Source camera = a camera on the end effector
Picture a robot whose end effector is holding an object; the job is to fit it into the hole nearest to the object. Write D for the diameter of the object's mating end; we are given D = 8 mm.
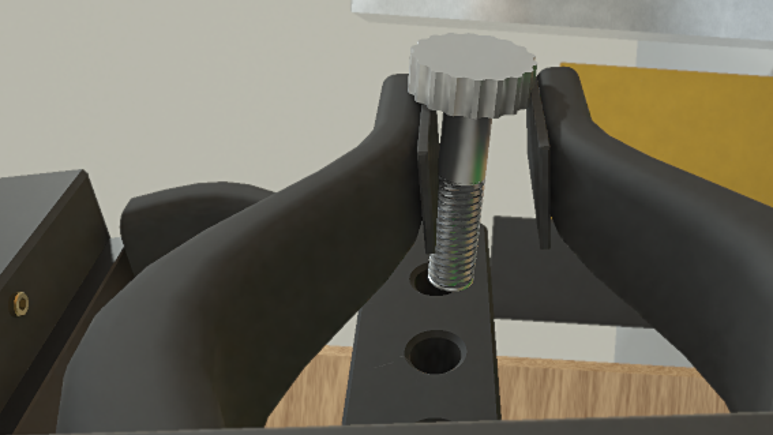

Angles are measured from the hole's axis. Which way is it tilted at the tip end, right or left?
left
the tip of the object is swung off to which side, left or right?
left
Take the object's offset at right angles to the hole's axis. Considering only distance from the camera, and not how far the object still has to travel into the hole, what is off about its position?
It is too close to the camera
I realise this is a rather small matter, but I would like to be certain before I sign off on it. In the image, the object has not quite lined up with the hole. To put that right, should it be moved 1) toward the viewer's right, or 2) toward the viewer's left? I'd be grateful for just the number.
2
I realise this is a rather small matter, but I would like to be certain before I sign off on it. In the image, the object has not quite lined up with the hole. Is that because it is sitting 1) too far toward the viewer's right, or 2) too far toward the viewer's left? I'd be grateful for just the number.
1
